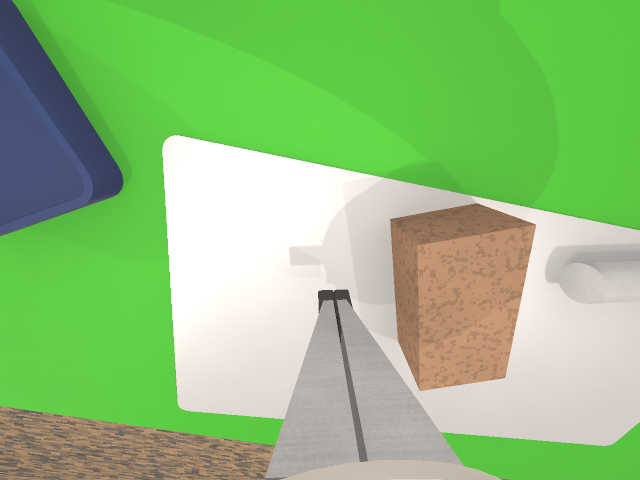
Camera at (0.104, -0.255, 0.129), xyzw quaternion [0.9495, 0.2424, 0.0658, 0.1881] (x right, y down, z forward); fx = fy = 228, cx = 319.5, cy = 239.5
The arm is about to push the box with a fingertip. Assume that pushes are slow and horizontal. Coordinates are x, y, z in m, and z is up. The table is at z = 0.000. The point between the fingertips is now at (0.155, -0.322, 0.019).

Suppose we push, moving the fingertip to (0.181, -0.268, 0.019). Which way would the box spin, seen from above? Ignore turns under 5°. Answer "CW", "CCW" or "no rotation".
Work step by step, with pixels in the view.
The push goes from (333, 298) to (427, 243).
In the view, it goes mostly right.
The center of mass is at (447, 298).
The push's line passes above the center of mass.
Pushing right, above the center of mass, turns it clockwise.
Answer: CW

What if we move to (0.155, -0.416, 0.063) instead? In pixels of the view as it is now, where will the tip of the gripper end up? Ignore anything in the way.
(253, 474)

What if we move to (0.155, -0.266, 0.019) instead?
(389, 216)

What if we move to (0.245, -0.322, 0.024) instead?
(452, 355)
